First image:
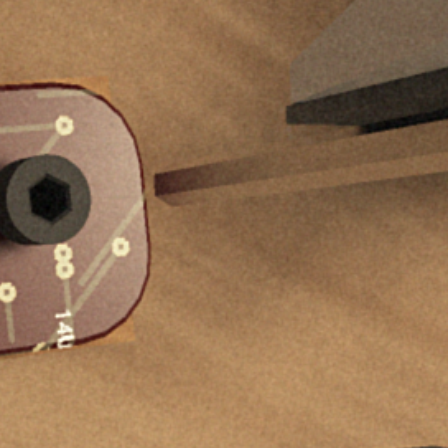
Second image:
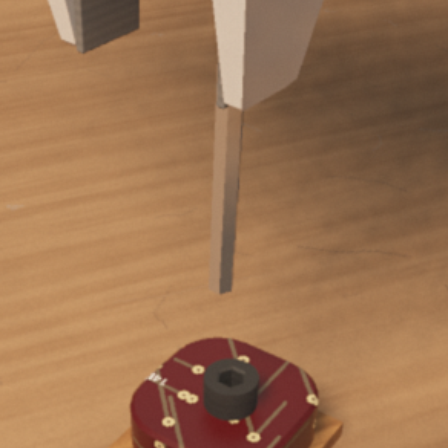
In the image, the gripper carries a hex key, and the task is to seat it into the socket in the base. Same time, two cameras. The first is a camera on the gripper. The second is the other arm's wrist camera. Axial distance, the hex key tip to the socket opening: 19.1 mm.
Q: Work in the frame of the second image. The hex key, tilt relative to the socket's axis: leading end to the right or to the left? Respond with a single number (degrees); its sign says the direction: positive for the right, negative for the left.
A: -1
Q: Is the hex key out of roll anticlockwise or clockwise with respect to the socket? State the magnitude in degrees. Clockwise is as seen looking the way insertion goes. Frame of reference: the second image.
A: clockwise, 5 degrees
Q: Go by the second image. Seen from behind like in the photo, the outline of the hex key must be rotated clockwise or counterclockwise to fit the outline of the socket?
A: counterclockwise
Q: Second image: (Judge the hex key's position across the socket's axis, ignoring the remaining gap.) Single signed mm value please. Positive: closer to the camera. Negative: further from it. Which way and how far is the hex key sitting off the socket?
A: 2.9
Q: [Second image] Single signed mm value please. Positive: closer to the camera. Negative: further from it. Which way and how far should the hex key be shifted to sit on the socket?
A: -2.9
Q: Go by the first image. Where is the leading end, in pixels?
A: (170, 185)
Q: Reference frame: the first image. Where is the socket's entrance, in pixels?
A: (49, 199)
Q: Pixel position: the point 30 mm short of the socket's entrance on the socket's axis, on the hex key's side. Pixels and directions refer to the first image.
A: (192, 180)
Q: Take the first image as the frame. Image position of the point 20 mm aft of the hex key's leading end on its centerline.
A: (289, 165)
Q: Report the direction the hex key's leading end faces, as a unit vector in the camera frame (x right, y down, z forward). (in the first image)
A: [-0.42, 0.00, 0.91]
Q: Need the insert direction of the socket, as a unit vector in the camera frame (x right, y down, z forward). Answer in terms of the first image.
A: [-0.44, -0.01, 0.90]
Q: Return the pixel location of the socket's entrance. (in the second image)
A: (231, 376)
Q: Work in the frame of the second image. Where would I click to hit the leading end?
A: (220, 287)
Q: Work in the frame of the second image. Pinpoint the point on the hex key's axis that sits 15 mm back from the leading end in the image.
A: (225, 193)
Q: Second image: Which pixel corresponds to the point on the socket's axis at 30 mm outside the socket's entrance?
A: (237, 208)
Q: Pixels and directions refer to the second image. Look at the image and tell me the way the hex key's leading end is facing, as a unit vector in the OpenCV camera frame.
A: [-0.02, 0.74, 0.68]
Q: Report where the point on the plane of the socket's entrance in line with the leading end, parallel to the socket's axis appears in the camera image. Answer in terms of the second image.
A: (218, 389)
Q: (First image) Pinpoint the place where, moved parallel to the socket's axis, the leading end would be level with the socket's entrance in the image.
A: (83, 196)
